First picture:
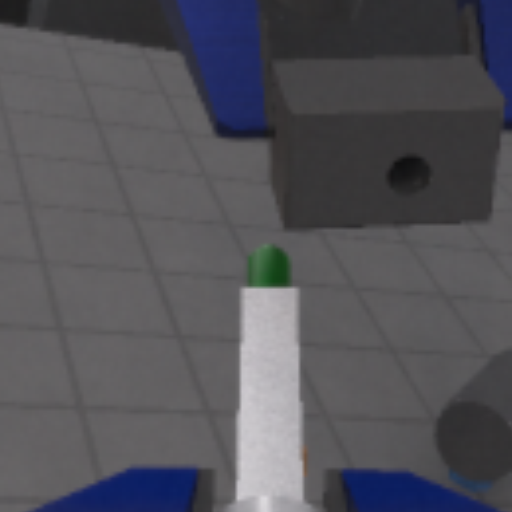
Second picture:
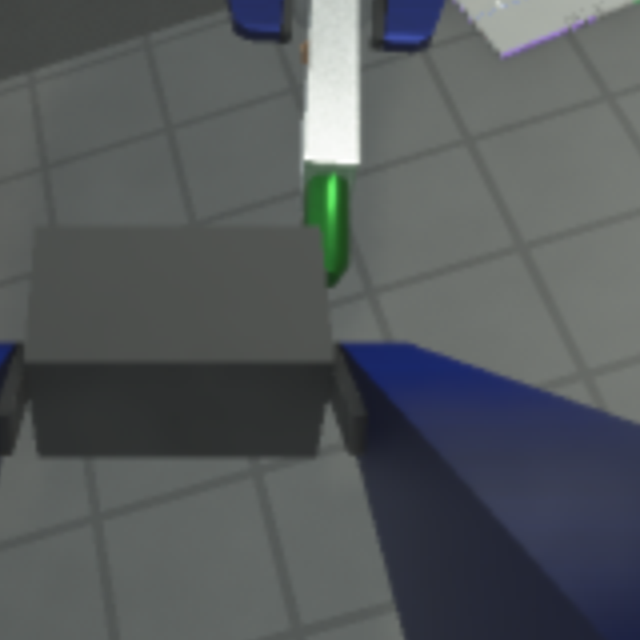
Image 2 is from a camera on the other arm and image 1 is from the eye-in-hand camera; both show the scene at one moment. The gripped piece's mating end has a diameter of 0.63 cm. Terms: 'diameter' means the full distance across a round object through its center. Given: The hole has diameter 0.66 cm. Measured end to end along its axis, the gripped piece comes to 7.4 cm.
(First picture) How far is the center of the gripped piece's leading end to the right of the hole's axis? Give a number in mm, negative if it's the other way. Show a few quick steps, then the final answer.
Tip at (268,254), hole at (409,176)
Gap along the axis ≈ 6.3 mm
Pushed straight in, it lands at (263,234)
Its miss has a component of 156.0 px to the left
Scale that way ≈ 6.69 px/mm
Offset = 156.0 / 6.69 = 23.3 mm
Final answer: -23.3

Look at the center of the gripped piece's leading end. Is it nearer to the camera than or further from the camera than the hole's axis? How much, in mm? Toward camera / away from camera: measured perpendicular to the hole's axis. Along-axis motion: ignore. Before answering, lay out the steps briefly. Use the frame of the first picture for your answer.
The first picture: tip at (268,254), hole at (409,176)
The second picture: tip at (324,279), hole at (156,279)
Let g be the gap along the axis, d the offset away from the first picture's camera, and s the offset to the right in the first picture
s ≈ -23.3 mm
In the first picture it looks 1.1 mm out along the axis: 0.48 g + 0.87 d + 0.11 s = 1.1
In the second picture it looks 0.0 mm out along the axis: 0.81 g - 0.55 d + 0.2 s = 0.0
Solving: g = 6.3 mm, d = 0.8 mm
Final answer: Further, 0.8 mm

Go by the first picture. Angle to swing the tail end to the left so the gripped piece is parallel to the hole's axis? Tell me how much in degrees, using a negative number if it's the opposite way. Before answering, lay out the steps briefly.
Tip at (268,254)
50 mm back along its center line: (269,492)
If it were straight, that would be at (320,472)
The difference has a component of 56.0 px to the left
At about 8.81 px/mm, that's 56.0 / 8.81 = 6.4 mm
Its tail end leans asin(6.4 / 50) = 7° that way, so its tip points to the right
Final answer: -7
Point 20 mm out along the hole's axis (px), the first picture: (440,240)
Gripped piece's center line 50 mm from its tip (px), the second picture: (331,33)
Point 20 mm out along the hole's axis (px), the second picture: (156,155)
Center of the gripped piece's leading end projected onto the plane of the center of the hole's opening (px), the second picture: (329,320)

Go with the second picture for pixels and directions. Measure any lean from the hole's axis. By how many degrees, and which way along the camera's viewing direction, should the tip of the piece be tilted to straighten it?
4° away from the camera

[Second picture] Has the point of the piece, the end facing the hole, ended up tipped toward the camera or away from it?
Toward the camera
